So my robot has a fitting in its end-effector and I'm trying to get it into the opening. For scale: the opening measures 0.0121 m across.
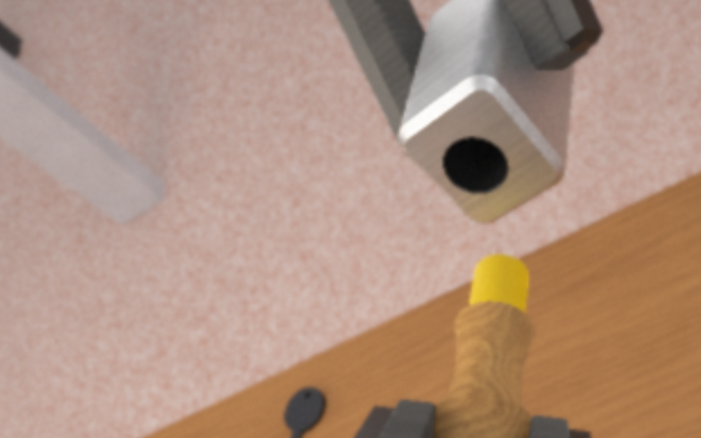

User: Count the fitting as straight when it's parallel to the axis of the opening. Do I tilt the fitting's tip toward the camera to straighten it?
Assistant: No.
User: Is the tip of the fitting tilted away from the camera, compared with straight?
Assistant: No
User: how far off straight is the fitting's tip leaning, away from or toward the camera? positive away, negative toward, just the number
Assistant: -2°
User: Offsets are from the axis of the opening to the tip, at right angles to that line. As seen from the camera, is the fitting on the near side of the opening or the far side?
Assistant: far
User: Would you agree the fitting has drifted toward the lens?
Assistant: No
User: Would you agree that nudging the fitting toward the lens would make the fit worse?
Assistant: No
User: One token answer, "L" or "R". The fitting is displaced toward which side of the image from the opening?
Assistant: R
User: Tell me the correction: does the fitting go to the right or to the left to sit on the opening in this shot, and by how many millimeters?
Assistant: To the left, 8.6 millimeters
